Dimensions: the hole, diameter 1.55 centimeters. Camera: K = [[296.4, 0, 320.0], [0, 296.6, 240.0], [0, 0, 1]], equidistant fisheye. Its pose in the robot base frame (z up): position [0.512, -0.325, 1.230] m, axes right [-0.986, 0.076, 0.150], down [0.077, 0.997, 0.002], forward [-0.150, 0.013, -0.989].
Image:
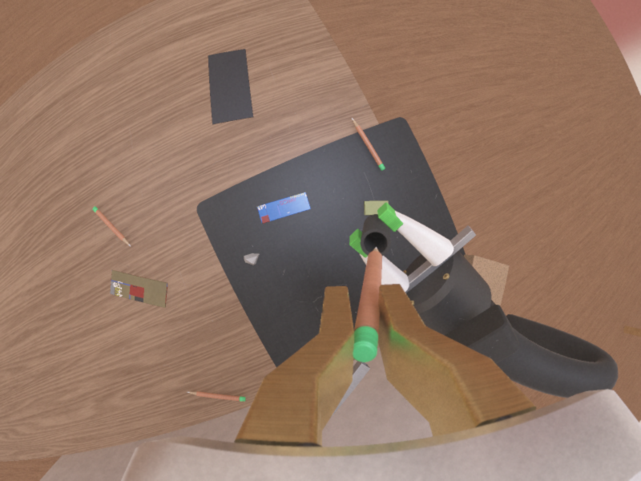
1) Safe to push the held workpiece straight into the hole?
Not yet. Tilt the held workpiece's rear end 4 deg to the far side, pivoting on its leading end. Then slide it straight in.
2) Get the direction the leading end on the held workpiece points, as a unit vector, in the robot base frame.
[-0.37, -0.26, -0.89]
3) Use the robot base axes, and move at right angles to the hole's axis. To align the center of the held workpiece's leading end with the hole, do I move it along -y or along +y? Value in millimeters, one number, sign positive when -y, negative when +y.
-0.8
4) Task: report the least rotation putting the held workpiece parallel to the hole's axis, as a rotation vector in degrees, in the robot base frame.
[-3, 0, 1]
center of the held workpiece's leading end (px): (376, 248)
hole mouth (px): (375, 243)
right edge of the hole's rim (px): (387, 244)
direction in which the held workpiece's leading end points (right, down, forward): [0.21, -0.28, 0.94]
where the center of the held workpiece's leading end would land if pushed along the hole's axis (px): (376, 242)
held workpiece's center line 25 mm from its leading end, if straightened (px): (375, 264)
